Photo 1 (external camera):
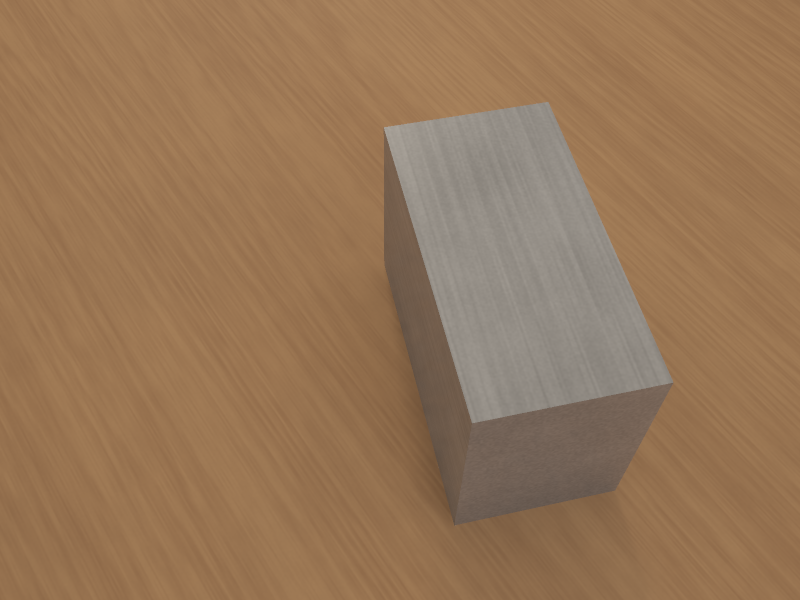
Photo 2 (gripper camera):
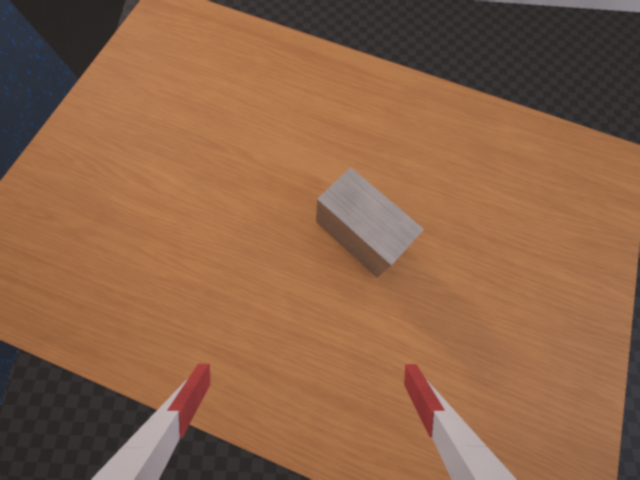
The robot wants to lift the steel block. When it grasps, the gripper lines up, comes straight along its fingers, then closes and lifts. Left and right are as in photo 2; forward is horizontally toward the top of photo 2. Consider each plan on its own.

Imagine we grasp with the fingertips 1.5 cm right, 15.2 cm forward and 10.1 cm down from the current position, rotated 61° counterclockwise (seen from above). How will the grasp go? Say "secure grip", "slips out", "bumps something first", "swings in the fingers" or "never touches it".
slips out

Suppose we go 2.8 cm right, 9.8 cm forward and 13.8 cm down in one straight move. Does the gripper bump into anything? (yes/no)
yes

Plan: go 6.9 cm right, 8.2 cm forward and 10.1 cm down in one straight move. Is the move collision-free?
Yes

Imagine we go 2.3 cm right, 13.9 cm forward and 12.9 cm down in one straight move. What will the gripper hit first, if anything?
The steel block

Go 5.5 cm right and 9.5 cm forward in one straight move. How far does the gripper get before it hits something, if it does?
All the way

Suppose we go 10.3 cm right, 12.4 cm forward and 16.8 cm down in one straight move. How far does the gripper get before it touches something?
About 18.0 cm
